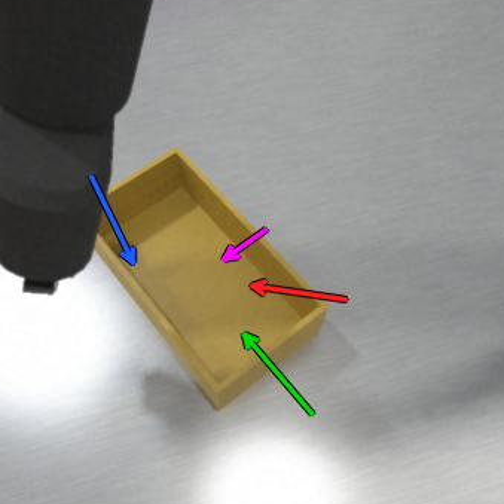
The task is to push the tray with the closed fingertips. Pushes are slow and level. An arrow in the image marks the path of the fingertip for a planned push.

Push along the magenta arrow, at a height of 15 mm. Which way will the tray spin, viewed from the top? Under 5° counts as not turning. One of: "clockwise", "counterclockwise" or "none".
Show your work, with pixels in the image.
The push goes from (265, 230) to (224, 258).
In the image, it goes mostly left.
The center of mass is at (198, 275).
The push's line passes through the center of mass.
Pushing left, through the center of mass, slides it with almost no turn.
Answer: none
